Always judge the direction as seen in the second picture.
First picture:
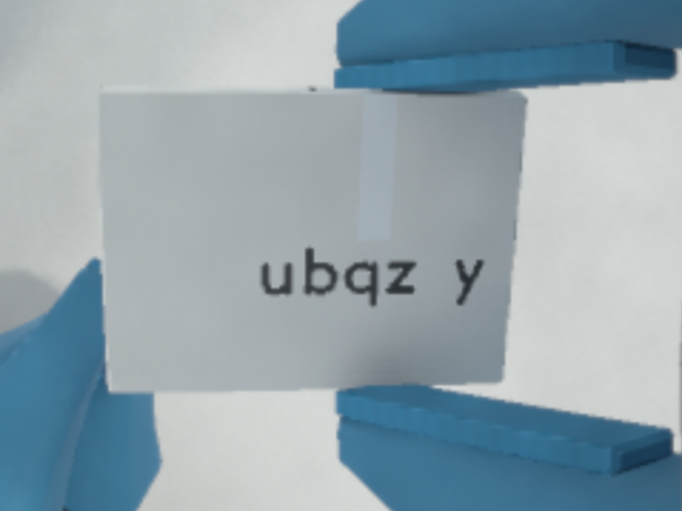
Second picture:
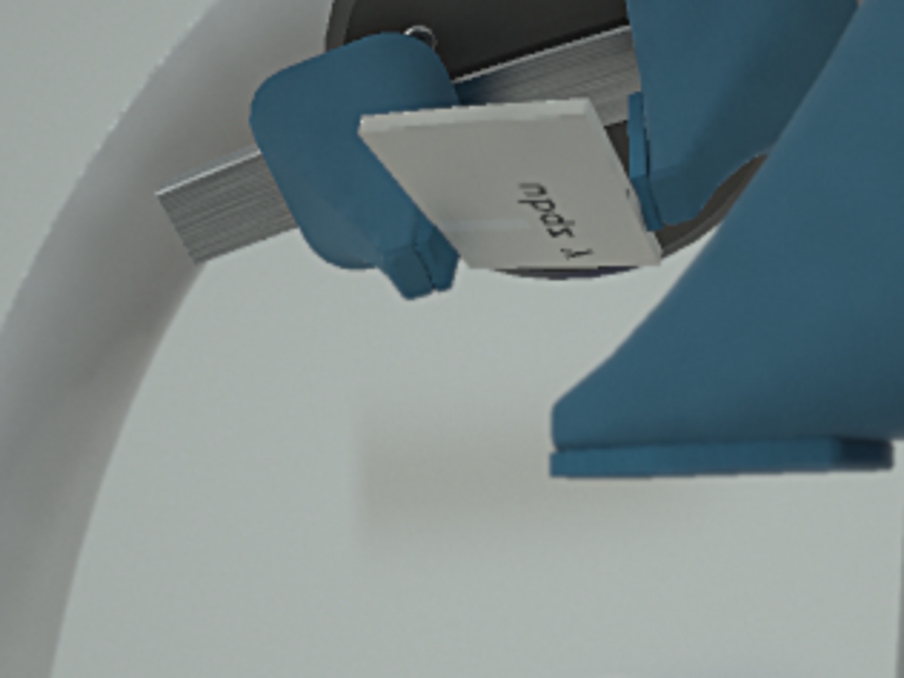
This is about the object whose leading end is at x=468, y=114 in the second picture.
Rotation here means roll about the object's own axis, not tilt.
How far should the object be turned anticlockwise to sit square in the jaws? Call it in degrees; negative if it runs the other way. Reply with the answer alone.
16.6
